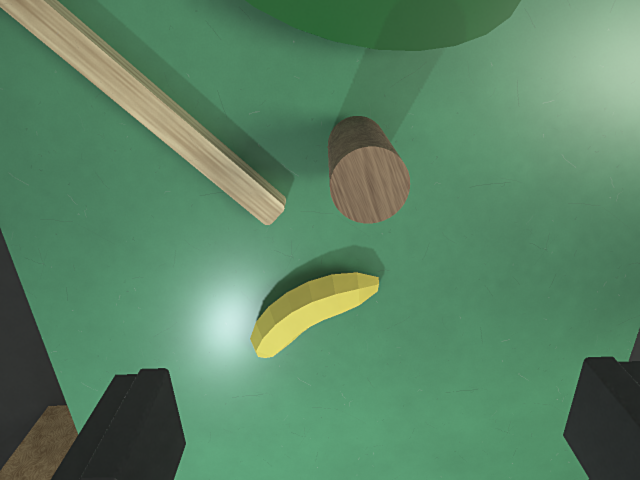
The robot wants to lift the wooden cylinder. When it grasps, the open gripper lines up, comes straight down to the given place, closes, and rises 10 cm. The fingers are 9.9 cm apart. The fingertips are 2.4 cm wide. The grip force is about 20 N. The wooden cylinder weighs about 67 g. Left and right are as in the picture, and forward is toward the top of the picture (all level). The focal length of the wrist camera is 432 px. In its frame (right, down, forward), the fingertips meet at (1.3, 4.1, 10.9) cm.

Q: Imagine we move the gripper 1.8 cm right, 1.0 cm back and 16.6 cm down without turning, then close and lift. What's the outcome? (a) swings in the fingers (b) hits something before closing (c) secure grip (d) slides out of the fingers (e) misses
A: d

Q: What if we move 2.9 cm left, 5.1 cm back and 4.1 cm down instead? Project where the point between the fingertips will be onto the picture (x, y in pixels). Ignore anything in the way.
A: (281, 420)

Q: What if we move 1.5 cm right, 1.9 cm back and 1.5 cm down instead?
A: (414, 411)

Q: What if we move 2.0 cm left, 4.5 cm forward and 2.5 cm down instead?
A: (294, 200)

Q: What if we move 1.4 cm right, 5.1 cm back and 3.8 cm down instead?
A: (391, 427)

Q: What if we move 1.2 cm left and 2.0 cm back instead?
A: (326, 457)
